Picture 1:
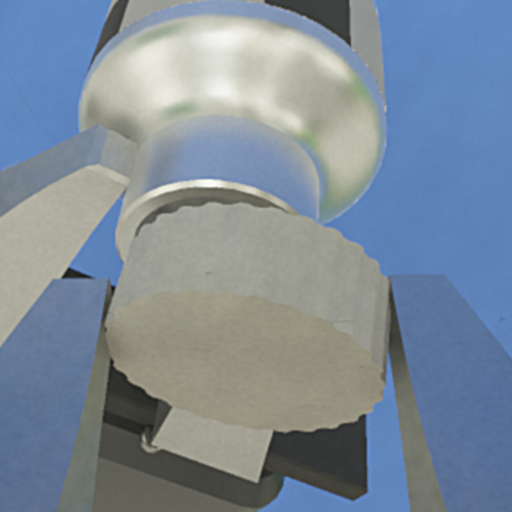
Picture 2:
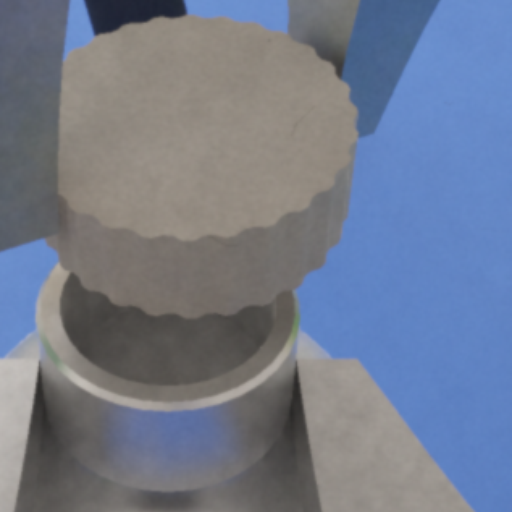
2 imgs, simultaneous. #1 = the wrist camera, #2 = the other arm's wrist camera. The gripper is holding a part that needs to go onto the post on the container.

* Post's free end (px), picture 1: (215, 253)
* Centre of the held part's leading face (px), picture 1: (257, 283)
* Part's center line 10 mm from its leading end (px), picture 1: (243, 354)
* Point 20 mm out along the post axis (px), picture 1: (199, 380)
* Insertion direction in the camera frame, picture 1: [0.06, -0.63, 0.78]
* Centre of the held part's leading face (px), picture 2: (192, 190)
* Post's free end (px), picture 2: (167, 299)
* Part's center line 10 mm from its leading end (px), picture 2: (190, 125)
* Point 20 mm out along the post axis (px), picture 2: (167, 154)
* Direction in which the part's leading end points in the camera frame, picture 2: [0.04, 0.75, 0.66]
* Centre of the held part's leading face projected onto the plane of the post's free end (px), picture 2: (191, 249)
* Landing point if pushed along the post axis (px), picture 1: (262, 231)
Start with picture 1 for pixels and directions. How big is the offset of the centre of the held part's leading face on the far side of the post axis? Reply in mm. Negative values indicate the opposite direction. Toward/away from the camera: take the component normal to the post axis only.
-6
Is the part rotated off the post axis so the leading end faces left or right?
Right
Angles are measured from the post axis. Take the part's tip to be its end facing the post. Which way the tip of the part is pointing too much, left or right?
It points too much to the right.
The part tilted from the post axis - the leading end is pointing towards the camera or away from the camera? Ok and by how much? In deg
Towards, 6°
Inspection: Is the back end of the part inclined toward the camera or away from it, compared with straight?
The back end is inclined 6° away from the camera.
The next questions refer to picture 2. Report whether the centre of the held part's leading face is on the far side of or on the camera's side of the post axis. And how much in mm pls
Far side, 8 mm
